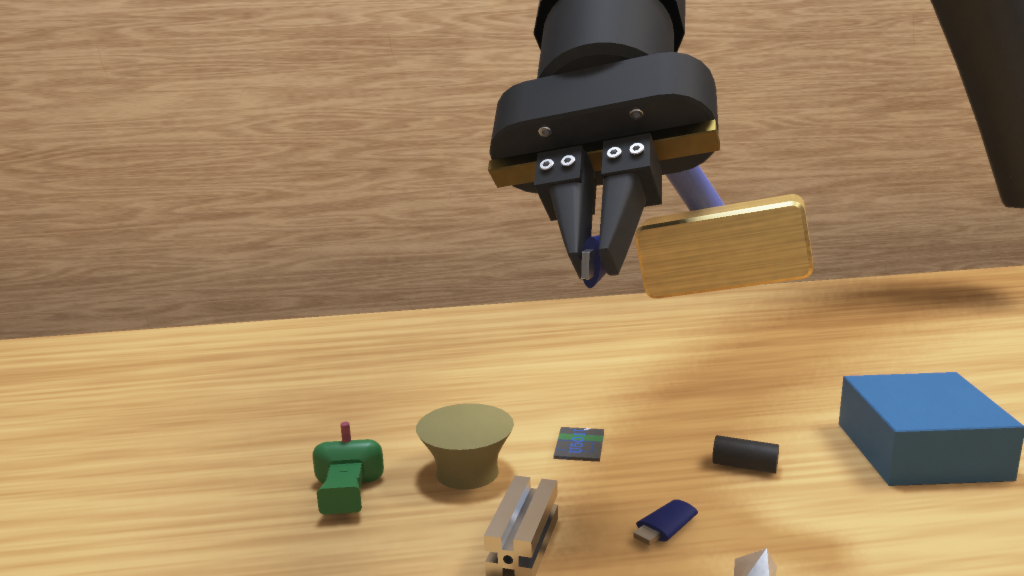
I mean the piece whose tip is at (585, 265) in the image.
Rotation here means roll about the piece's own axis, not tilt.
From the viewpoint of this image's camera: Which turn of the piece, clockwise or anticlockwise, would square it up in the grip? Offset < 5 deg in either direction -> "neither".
anticlockwise
